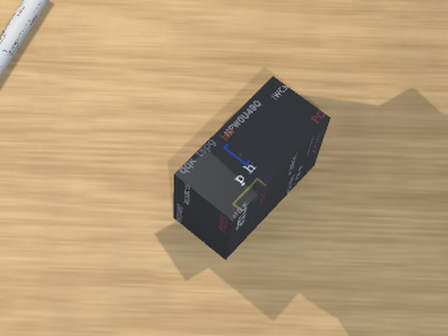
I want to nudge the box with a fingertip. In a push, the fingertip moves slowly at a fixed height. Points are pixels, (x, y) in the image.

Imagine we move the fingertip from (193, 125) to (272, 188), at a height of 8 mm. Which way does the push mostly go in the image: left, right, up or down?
right

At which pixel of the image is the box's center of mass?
(248, 169)

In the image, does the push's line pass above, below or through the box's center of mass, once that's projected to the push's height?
Above it

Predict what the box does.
It slides, and turns clockwise by about 40° (seen from above).
